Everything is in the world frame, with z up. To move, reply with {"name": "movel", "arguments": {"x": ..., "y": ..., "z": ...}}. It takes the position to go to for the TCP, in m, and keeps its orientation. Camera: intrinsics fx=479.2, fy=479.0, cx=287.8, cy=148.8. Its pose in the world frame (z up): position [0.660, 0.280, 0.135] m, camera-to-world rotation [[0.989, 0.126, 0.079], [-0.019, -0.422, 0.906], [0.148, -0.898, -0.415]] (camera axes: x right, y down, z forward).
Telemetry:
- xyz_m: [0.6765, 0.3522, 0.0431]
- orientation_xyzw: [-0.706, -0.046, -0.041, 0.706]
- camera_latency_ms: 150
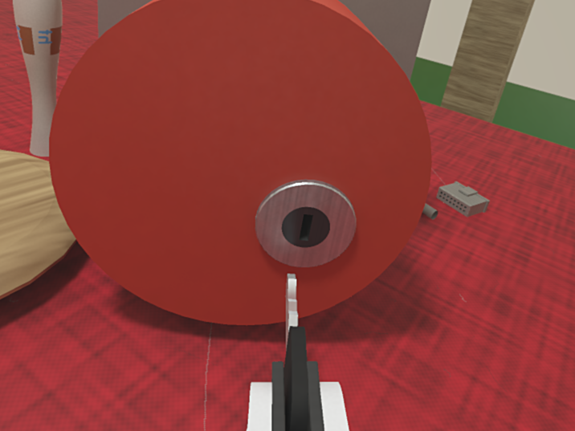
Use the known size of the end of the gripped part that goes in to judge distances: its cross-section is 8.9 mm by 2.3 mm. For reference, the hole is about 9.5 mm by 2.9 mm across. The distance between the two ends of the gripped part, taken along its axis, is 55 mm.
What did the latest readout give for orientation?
[-0.706, -0.046, -0.041, 0.706]
